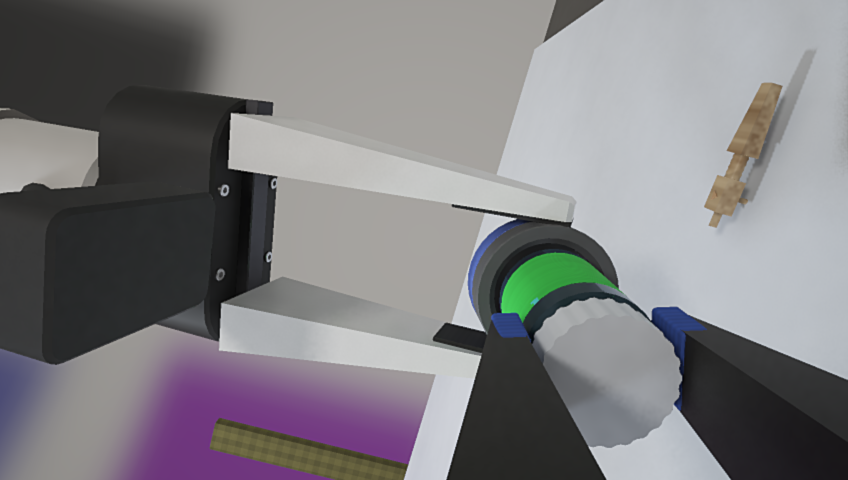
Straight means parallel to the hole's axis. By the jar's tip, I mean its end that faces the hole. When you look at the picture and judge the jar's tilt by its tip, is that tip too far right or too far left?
The tip is too far right.

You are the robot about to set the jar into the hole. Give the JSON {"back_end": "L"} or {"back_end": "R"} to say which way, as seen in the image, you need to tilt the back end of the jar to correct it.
{"back_end": "R"}

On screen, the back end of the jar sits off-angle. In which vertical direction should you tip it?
Up

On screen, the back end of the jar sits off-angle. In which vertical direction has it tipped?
Down

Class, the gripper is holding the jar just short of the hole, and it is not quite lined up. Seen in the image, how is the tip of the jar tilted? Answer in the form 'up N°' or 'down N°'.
up 2°
